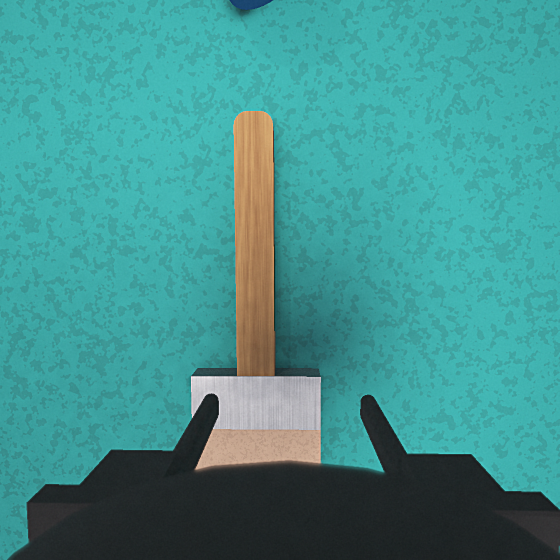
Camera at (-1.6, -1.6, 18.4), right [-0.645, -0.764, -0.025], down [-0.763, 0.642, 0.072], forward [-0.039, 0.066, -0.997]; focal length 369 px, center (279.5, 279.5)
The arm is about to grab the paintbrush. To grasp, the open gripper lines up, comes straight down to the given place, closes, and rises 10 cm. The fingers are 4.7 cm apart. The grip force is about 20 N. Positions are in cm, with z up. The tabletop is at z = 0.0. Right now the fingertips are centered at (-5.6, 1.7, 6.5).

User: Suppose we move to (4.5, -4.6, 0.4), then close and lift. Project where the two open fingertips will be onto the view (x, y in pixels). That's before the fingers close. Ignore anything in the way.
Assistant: (205, 114) and (304, 113)

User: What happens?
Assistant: It slips out as the fingers close.

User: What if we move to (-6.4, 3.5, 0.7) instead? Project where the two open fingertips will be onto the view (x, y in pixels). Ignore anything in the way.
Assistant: (225, 392) and (320, 393)

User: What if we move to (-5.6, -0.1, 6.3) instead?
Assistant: (259, 371) and (401, 372)

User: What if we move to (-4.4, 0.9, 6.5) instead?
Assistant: (215, 365) and (358, 366)

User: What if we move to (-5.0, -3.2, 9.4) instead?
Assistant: (330, 316) and (524, 316)
